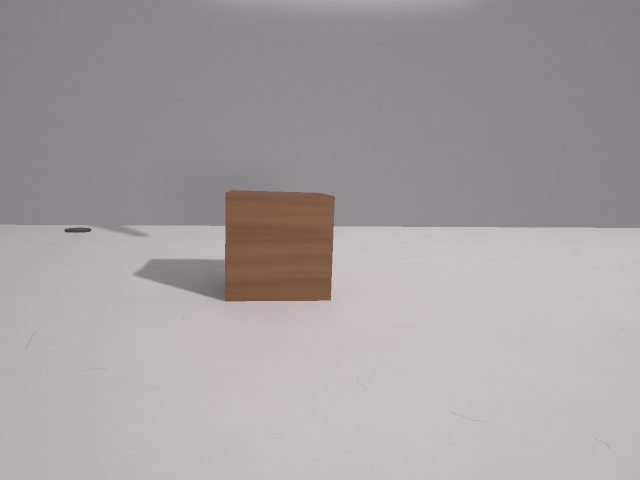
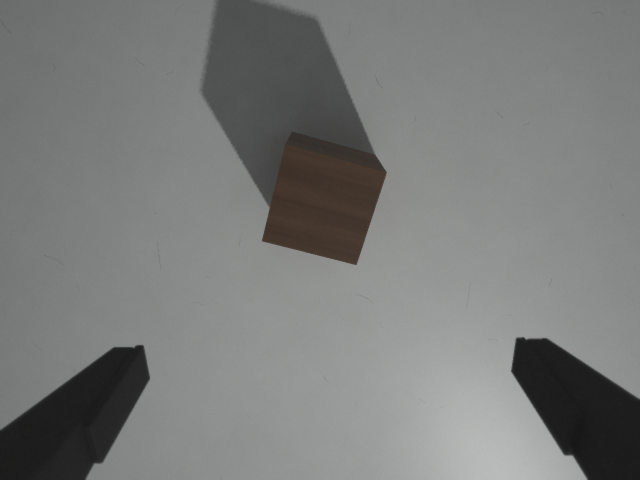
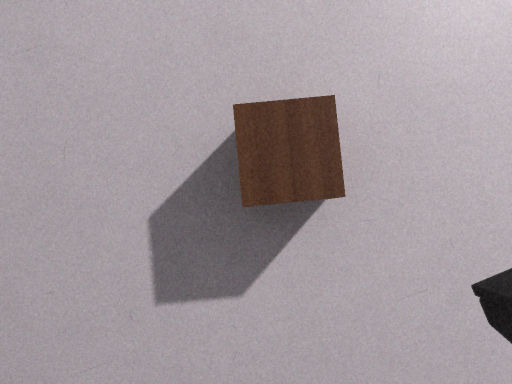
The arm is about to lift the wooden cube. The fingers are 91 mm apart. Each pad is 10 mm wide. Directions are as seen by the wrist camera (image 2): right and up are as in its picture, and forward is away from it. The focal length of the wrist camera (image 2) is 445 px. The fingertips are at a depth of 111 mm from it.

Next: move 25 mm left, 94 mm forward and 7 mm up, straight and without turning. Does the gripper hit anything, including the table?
No
